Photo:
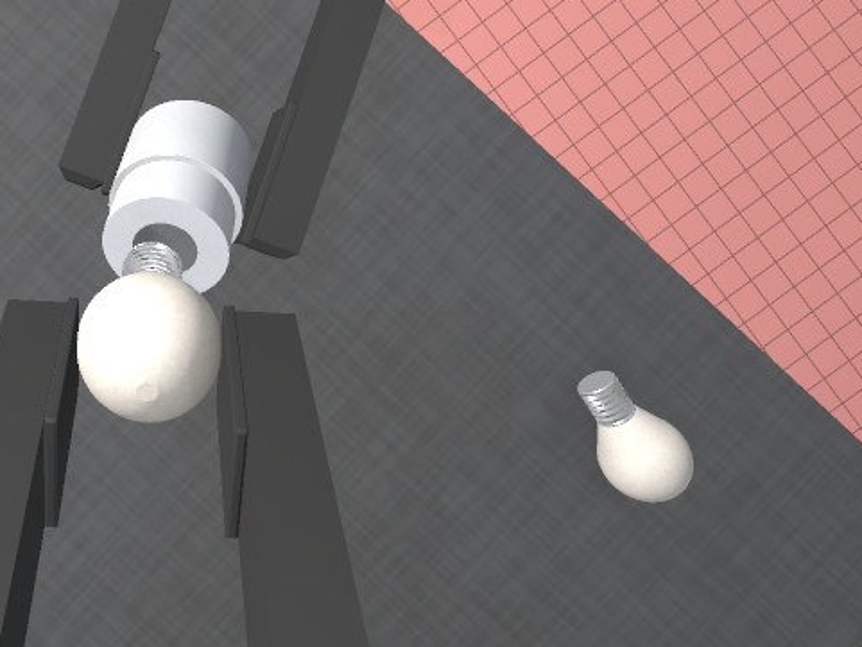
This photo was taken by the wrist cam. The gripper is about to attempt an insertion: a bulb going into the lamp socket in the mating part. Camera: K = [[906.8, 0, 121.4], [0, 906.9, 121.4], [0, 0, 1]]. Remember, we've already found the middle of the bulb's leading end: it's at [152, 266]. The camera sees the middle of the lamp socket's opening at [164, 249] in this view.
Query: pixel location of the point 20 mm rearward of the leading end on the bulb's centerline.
[150, 323]
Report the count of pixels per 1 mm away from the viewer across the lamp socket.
3.8
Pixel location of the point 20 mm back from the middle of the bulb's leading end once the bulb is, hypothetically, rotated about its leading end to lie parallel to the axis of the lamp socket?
[133, 337]
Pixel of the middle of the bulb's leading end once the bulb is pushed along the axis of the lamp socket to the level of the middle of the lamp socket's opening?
[156, 252]
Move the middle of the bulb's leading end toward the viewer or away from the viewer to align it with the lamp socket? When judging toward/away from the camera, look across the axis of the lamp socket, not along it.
Toward
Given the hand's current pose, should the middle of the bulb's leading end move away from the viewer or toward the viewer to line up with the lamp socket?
Toward
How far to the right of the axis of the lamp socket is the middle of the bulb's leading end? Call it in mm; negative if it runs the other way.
-1.5
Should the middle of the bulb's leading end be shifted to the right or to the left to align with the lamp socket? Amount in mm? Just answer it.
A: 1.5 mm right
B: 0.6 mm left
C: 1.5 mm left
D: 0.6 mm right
A
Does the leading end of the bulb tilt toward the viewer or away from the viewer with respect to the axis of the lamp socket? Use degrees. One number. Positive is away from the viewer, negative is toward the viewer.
12
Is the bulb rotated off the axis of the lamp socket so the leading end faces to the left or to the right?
Left
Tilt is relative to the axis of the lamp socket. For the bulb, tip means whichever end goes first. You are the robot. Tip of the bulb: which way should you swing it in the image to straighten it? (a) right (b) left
a
